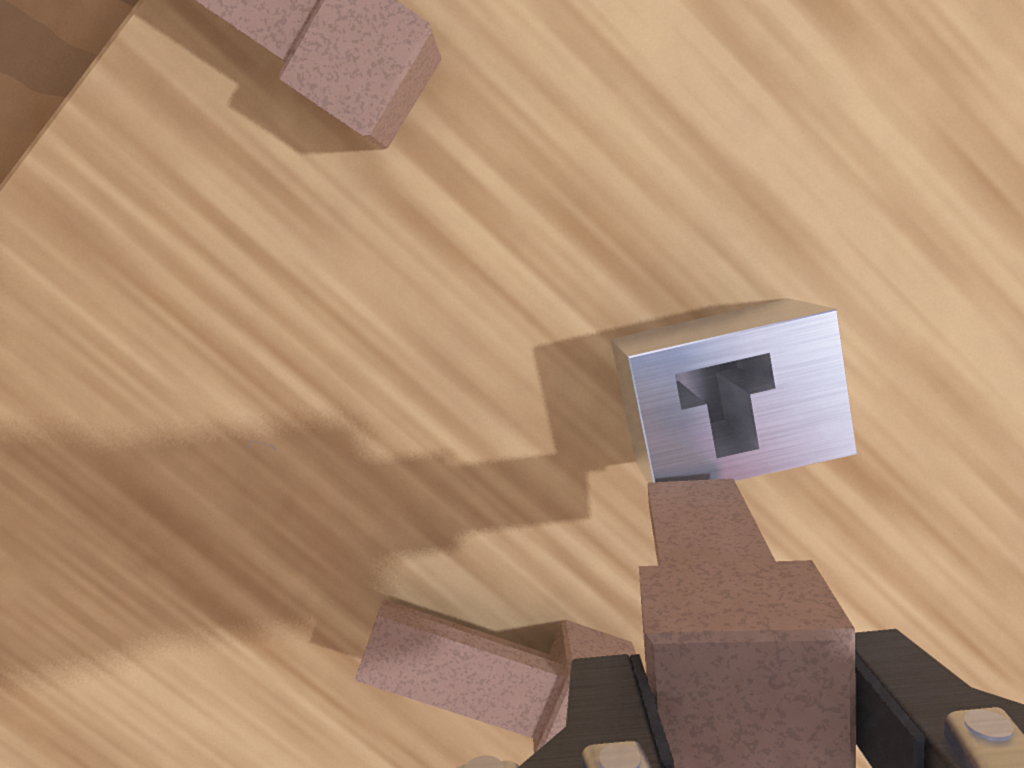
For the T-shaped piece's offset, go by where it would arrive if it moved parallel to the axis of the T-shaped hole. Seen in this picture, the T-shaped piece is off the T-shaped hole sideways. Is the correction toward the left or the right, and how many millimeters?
Toward the right, 8 mm
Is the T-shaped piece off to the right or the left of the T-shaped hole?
It's off to the left.
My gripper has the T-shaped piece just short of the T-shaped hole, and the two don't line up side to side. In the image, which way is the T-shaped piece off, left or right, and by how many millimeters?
Left, 8 mm
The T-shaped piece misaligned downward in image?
Yes
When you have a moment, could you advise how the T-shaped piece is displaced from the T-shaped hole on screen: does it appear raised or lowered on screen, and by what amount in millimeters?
Lowered, 25 mm
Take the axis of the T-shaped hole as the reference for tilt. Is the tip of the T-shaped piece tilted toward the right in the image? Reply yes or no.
yes
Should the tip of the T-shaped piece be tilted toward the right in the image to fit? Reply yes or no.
no
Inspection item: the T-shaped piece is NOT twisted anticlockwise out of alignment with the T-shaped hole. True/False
True
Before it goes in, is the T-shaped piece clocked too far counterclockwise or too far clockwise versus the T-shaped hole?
clockwise
